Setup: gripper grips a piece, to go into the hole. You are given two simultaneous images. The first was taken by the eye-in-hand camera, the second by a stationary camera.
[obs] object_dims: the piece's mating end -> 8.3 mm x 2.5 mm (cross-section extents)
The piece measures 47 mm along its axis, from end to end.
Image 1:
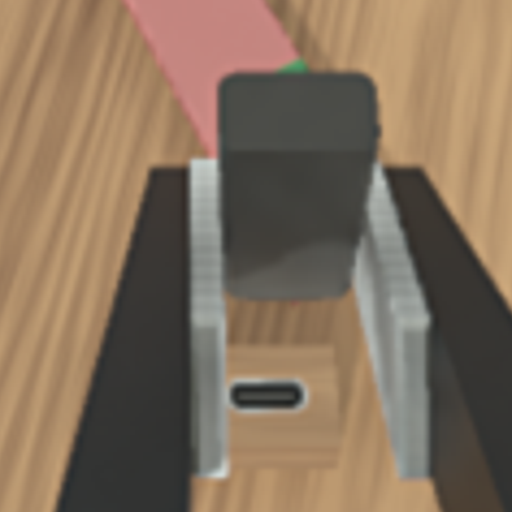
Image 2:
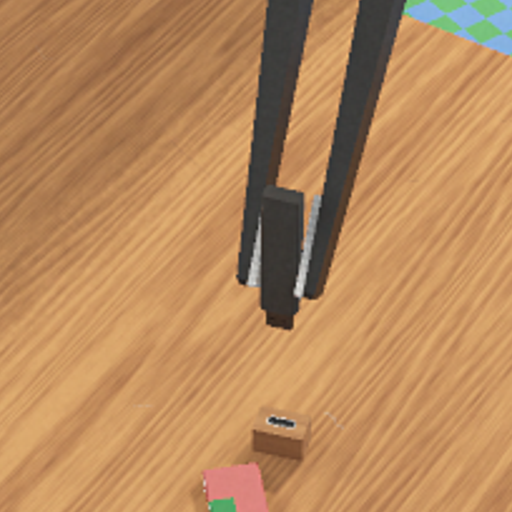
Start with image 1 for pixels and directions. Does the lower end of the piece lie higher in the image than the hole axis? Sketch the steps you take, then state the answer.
Tip at [284, 287], hole at [266, 395]
Gap along the axis ≈ 40.3 mm
Pushed straight in, it lands at [271, 408]
Its miss has a component of 13.8 px down in the image
Scale that way ≈ 9.8 px/mm
Offset = 13.8 / 9.8 = 1.4 mm
=> no

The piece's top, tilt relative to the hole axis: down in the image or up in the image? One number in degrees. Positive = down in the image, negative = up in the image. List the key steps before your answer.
Tip at [284, 287]
30 mm back along its center line: [291, 188]
If it were straight, that would be at [297, 158]
The difference has a component of 29.2 px down in the image
At about 12.82 px/mm, that's 29.2 / 12.82 = 2.3 mm
Its top leans asin(2.3 / 30) = 4° that way, so its tip points up in the image
=> 4

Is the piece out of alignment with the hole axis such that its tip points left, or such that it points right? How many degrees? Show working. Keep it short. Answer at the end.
Tip at [284, 287]
30 mm back along its center line: [291, 188]
If it were straight, that would be at [297, 158]
The difference has a component of 7.7 px left
At about 12.85 px/mm, that's 7.7 / 12.85 = 0.6 mm
Its top leans asin(0.6 / 30) = 1° that way, so its tip points right
=> right, 1 degree

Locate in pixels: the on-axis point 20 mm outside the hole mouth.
[271, 339]

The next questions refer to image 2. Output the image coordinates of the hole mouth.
[281, 422]

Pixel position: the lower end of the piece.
[279, 326]

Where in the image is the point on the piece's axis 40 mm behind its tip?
[282, 216]

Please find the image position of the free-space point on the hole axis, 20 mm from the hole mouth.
[280, 377]

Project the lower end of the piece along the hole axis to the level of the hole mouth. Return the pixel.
[281, 418]

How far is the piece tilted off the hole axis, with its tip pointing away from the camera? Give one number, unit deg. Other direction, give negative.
-4

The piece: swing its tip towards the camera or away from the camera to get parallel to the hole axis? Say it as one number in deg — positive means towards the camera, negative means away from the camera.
-4

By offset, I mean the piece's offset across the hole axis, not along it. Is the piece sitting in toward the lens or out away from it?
out
